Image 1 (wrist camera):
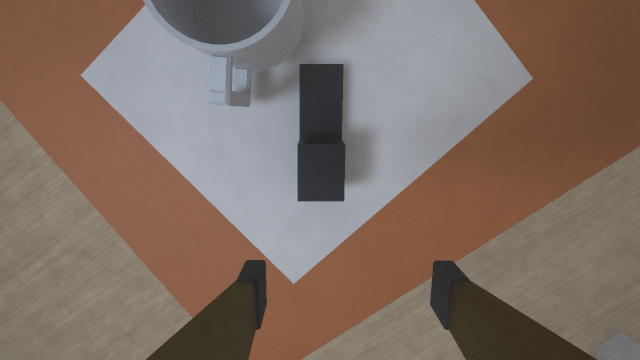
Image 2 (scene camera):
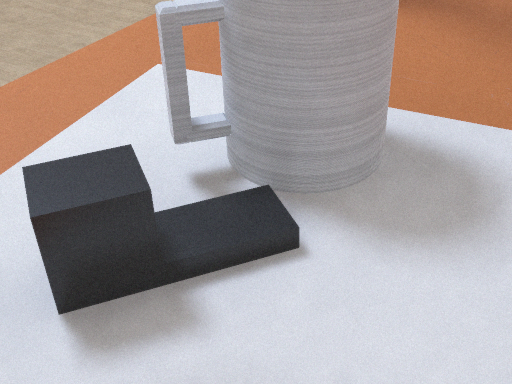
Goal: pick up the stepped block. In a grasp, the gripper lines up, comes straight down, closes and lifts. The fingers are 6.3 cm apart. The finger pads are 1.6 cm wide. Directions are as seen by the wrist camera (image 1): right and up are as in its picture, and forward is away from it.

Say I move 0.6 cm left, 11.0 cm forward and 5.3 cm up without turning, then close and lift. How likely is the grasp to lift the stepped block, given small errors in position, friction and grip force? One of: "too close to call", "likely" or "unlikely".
unlikely

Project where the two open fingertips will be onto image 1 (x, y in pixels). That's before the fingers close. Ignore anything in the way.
[283, 159] and [372, 160]
